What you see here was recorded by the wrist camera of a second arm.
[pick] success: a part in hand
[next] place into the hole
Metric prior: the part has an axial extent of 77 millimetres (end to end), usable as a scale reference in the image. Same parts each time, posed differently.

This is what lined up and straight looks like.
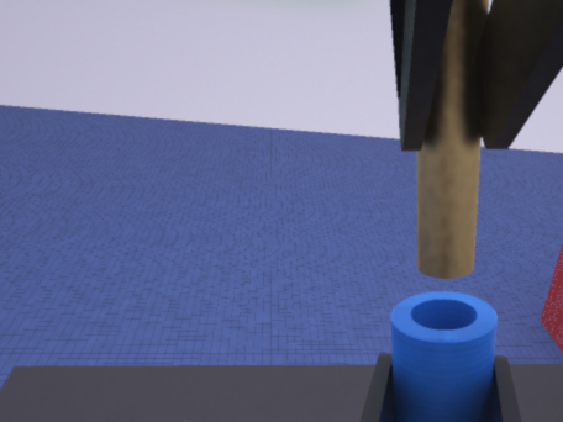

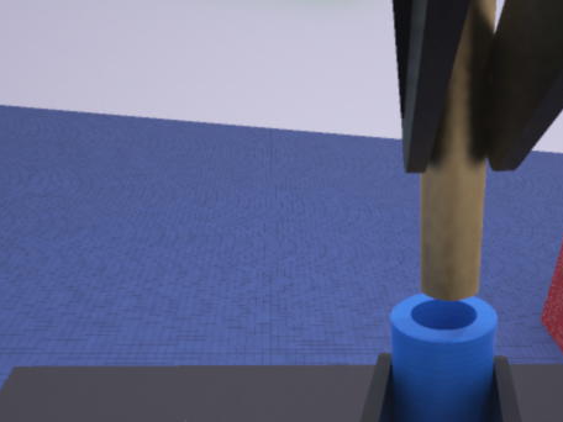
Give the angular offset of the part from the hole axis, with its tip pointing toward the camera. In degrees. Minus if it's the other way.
0
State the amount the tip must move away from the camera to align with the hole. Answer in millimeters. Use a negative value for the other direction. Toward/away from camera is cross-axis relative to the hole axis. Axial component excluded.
4.4
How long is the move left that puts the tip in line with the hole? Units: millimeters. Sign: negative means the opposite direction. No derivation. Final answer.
0.9
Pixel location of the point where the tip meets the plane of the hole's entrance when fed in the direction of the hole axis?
(448, 324)
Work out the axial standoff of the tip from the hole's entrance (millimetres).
7.7

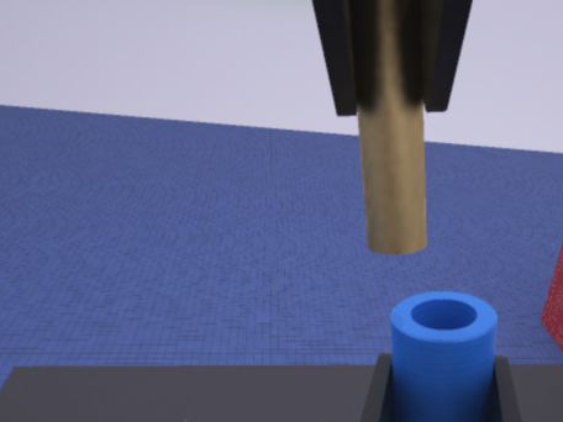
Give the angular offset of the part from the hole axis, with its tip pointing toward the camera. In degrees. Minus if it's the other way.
3
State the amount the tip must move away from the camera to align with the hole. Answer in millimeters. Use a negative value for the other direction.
2.2
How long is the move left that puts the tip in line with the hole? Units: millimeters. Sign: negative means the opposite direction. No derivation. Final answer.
-8.9
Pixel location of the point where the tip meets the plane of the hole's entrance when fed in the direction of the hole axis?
(398, 319)
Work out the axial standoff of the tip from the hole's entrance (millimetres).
15.1

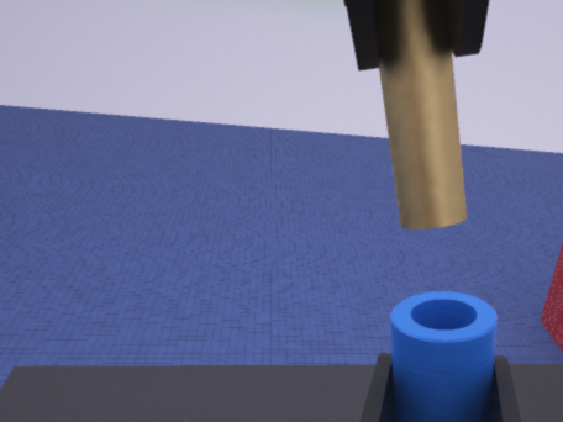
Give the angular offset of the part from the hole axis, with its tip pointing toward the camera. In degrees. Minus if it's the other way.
8
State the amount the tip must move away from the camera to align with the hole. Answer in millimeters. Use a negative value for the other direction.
11.4
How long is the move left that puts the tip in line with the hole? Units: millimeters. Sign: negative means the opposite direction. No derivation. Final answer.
-2.2
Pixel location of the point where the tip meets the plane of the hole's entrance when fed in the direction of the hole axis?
(431, 343)
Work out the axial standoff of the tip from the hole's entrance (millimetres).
22.6

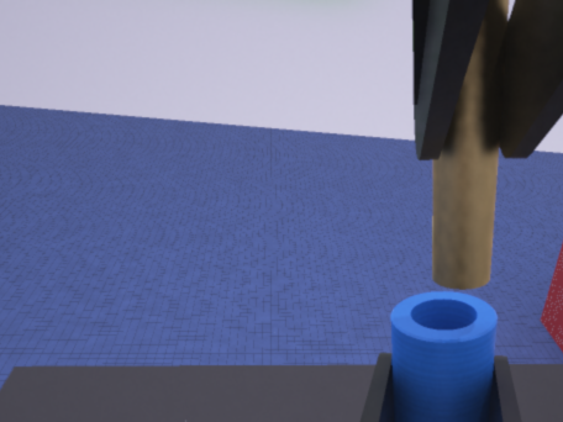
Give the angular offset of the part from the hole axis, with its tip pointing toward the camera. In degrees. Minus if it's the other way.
0
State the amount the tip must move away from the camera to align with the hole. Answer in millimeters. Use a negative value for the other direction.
3.1
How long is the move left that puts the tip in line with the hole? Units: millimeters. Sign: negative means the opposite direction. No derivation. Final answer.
3.0
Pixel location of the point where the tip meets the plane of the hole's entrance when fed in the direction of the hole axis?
(458, 321)
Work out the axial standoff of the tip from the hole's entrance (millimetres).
9.3

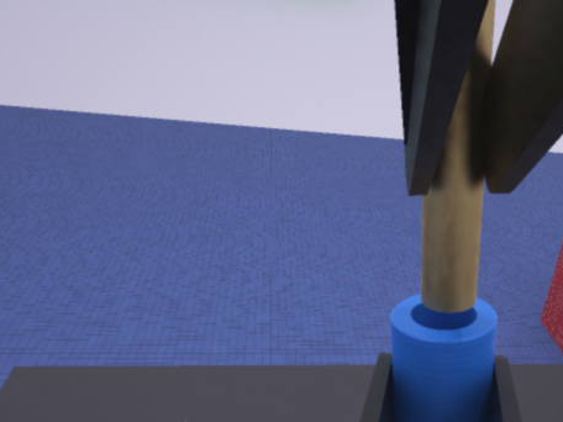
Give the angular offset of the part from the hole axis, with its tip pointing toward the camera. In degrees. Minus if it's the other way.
0
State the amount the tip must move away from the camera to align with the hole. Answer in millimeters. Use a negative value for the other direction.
-0.1
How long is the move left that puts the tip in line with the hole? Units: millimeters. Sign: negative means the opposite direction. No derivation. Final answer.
0.8
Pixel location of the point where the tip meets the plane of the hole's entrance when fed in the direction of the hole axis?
(448, 313)
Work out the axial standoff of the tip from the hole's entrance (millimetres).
3.1

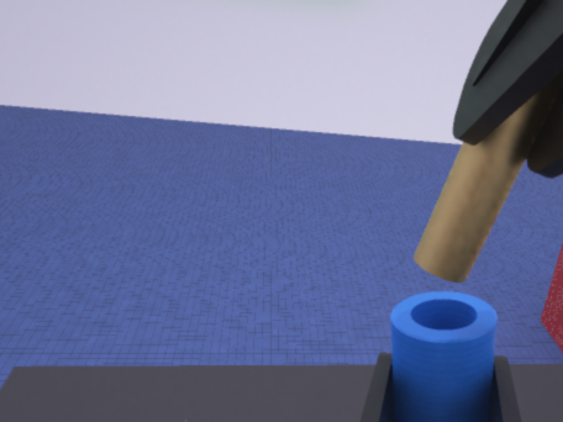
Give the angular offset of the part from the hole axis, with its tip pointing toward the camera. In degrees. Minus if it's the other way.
3
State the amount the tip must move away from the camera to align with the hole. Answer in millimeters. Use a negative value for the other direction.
1.9
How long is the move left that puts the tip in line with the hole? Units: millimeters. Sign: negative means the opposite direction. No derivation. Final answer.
-0.9
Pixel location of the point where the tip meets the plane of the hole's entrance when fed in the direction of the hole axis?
(439, 318)
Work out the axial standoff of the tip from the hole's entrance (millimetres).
10.6

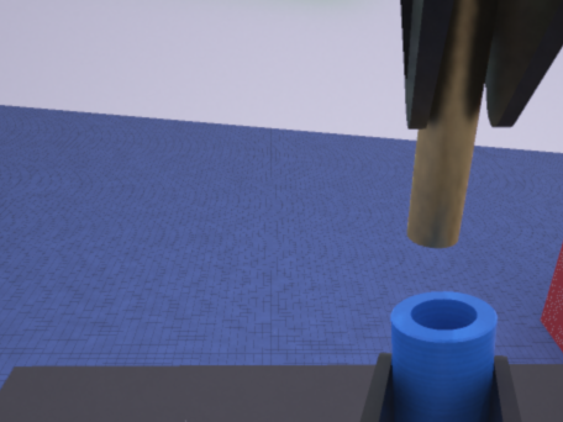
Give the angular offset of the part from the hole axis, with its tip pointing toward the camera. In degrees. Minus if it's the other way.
-6
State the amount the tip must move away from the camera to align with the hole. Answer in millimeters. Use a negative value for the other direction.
-12.7
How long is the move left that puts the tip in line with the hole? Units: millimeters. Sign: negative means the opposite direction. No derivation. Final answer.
-2.6
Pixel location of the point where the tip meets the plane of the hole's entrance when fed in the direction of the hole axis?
(431, 285)
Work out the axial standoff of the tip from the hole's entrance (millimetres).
11.2
